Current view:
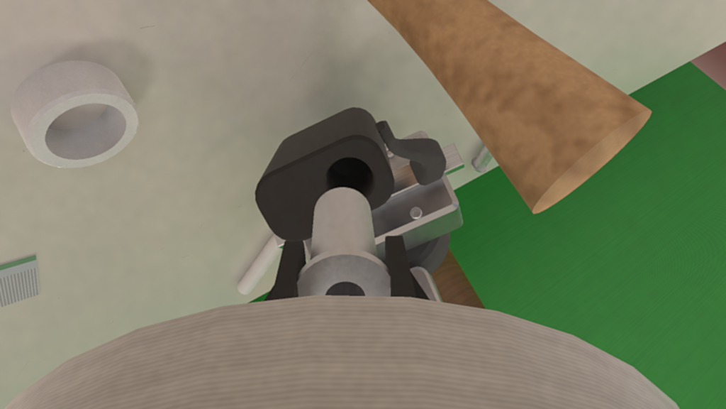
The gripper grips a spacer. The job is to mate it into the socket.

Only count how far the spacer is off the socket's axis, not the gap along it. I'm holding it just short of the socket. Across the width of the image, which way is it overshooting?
To the left.
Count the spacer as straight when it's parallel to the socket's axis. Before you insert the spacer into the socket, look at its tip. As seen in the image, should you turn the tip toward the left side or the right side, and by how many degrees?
The right side, 2 degrees
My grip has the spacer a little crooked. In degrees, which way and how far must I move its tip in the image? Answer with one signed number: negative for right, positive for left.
-2°
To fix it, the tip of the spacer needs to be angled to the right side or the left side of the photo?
It needs to be angled to the right side.
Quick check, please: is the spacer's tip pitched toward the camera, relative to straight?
Yes
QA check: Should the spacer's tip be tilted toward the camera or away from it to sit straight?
The tip should be tilted 5° away from the camera.
